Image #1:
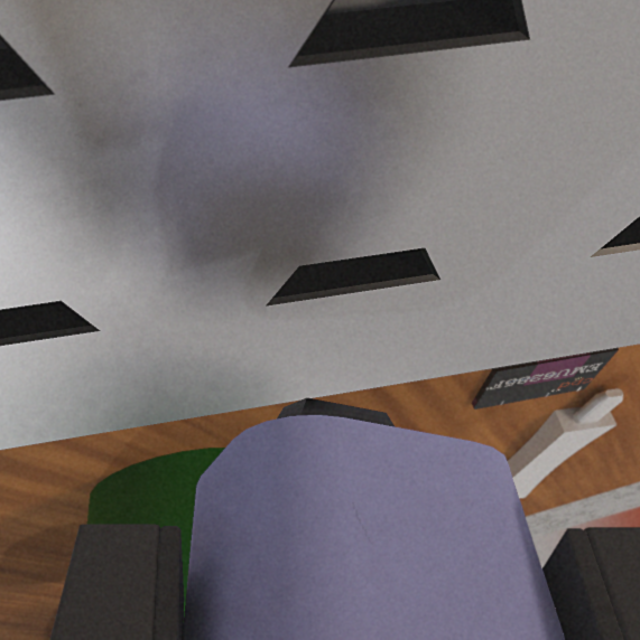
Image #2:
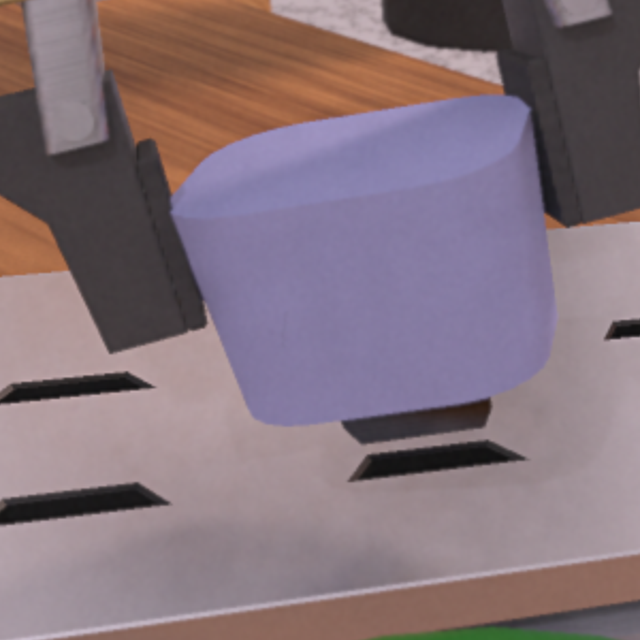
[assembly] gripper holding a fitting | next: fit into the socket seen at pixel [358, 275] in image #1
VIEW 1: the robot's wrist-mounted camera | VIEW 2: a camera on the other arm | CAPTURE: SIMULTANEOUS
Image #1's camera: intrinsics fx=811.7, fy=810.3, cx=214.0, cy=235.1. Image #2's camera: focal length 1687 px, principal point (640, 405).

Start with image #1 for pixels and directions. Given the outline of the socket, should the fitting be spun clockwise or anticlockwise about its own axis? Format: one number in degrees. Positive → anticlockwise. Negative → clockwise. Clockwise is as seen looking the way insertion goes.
20

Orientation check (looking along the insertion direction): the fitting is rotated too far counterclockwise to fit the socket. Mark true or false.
False

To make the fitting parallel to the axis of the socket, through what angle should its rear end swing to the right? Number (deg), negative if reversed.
10

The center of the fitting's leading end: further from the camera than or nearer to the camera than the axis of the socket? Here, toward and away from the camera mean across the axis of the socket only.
Further

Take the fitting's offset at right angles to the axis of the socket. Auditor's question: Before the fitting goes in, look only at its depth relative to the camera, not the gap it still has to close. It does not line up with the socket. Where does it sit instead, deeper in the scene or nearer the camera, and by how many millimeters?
Deeper in the scene, 14.6 mm

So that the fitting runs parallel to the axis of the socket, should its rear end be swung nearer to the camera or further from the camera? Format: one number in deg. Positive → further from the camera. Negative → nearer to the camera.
4

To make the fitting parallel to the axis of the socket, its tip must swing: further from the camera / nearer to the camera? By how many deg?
4° nearer
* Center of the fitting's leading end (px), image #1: (341, 411)
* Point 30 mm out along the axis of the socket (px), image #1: (432, 476)
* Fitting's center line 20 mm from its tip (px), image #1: (355, 549)
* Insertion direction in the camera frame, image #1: [-0.18, -0.76, 0.62]
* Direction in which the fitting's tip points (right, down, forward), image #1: [0.00, -0.77, 0.64]
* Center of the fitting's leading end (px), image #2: (425, 429)
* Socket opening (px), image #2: (433, 458)
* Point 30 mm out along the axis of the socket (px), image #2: (424, 260)
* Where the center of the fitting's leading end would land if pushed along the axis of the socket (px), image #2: (429, 511)
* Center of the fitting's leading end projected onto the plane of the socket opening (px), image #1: (319, 341)

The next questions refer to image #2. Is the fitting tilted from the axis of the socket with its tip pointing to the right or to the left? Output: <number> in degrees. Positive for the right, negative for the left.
11

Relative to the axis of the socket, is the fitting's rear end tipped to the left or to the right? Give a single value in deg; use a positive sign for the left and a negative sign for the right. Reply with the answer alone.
11
